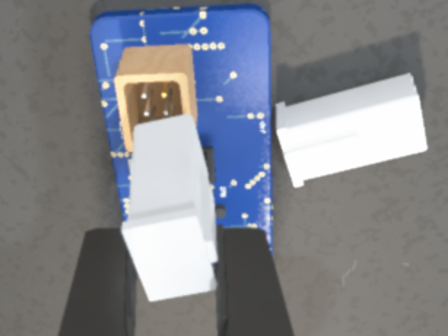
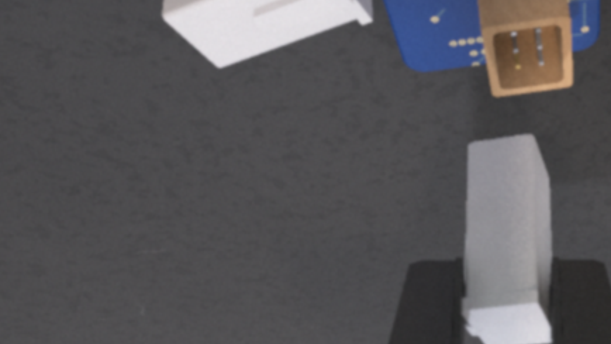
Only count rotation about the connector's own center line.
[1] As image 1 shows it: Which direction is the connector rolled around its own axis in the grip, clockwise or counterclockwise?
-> Counterclockwise
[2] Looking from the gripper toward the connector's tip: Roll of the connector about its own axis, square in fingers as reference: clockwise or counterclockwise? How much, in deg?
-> Counterclockwise, 14°
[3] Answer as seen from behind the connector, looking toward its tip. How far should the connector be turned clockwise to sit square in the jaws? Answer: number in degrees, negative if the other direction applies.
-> +14
